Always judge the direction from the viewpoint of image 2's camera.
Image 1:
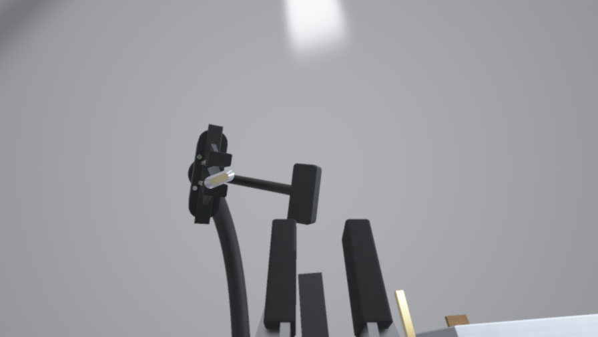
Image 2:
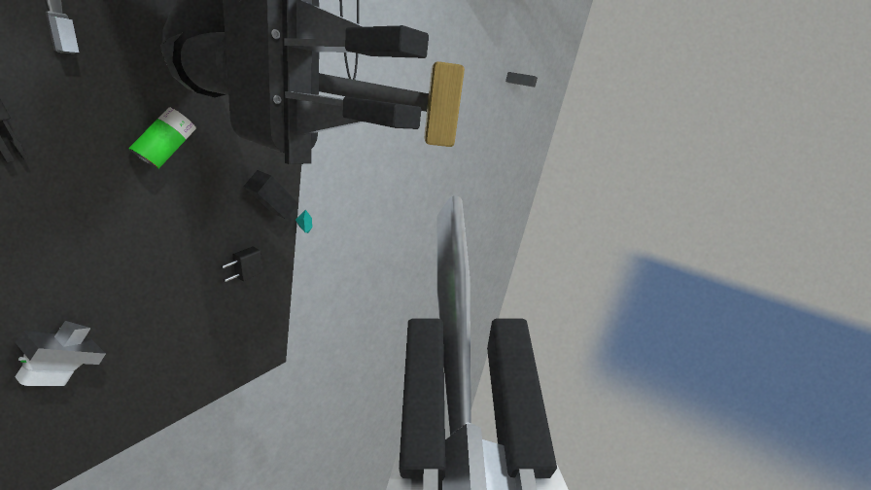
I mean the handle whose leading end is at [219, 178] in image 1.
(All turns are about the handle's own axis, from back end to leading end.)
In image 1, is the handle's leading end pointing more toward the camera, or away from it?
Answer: Toward

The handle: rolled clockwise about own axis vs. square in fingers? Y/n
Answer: Yes
